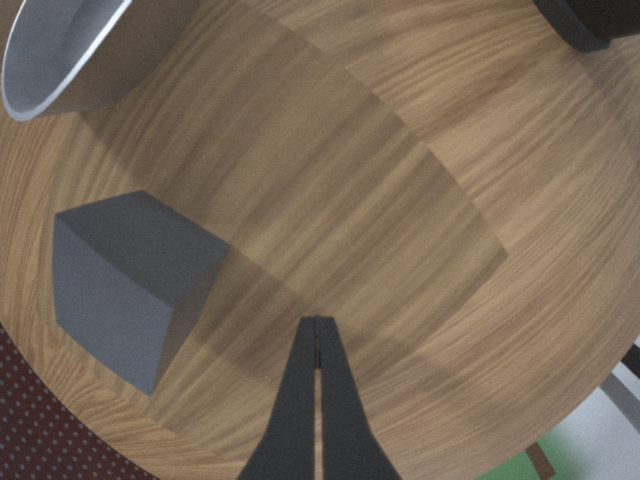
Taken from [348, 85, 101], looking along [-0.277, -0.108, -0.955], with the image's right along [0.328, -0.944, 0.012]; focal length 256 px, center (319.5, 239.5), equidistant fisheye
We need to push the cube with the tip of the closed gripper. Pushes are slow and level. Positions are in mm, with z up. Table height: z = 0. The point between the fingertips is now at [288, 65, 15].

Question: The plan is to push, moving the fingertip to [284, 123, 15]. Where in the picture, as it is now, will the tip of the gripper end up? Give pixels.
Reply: [183, 288]

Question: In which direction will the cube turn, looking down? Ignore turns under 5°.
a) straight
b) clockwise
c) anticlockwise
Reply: a
